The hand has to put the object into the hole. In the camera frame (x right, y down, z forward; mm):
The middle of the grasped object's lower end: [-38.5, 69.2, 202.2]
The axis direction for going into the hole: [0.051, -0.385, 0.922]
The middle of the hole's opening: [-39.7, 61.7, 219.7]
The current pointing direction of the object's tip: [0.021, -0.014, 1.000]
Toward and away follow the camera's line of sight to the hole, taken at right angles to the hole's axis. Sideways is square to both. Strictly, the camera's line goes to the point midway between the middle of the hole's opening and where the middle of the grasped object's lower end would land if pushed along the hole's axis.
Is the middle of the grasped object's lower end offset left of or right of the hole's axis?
right

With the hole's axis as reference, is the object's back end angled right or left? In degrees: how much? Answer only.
left, 5°

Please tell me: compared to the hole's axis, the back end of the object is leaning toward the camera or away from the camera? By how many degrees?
toward, 21°
